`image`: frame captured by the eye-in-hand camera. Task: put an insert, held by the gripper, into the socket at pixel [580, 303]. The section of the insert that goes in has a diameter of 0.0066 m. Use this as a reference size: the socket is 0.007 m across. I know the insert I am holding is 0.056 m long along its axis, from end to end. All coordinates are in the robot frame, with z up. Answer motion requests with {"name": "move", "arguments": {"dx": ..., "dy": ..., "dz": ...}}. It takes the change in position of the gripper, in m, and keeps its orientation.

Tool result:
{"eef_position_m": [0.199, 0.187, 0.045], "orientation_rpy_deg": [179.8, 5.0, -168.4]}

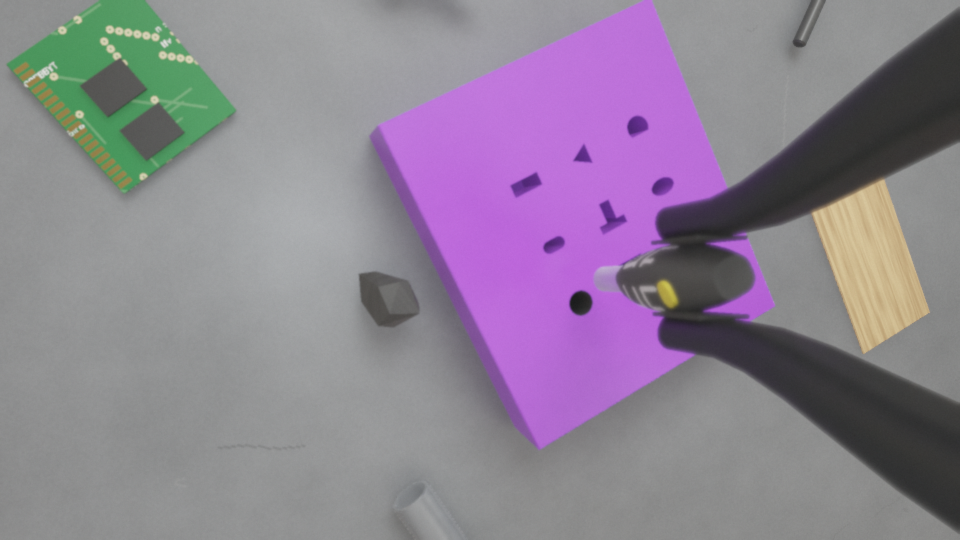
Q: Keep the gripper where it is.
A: {"name": "move", "arguments": {"dx": 0.000, "dy": 0.000, "dz": 0.000}}
